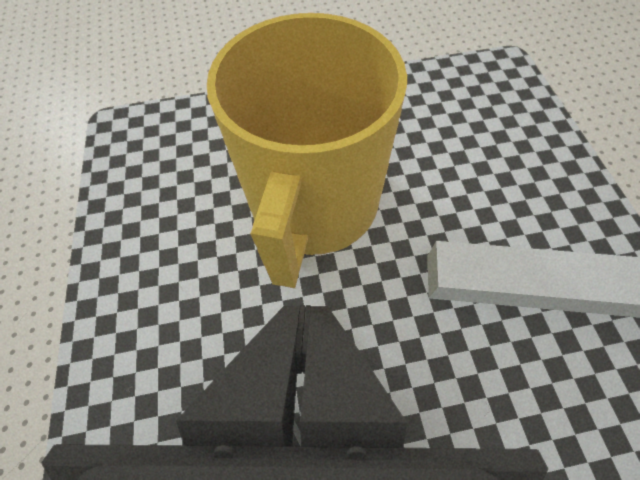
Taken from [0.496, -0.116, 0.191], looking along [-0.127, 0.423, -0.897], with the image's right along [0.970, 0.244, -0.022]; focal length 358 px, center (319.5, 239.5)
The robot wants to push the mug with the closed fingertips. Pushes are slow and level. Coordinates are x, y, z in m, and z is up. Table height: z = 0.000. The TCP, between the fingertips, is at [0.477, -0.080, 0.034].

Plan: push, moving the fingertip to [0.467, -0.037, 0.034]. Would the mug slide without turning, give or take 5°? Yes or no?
Yes

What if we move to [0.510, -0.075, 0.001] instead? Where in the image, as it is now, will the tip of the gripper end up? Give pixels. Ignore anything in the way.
[372, 337]

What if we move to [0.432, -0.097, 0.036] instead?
[194, 326]

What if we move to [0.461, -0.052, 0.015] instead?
[291, 266]
